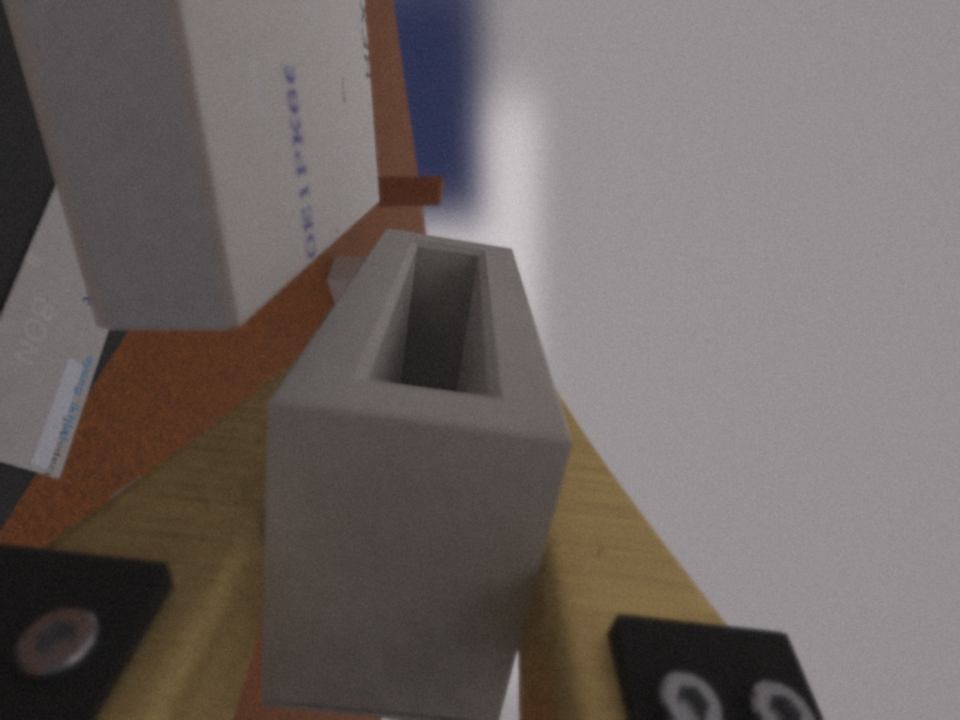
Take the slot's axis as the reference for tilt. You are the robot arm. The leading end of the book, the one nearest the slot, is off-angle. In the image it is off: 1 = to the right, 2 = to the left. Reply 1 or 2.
1

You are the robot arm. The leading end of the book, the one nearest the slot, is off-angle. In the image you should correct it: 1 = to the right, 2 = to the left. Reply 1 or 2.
2

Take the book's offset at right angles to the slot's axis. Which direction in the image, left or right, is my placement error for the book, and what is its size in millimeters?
Left, 22.6 mm

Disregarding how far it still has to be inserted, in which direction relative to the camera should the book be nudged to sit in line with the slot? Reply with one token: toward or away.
away
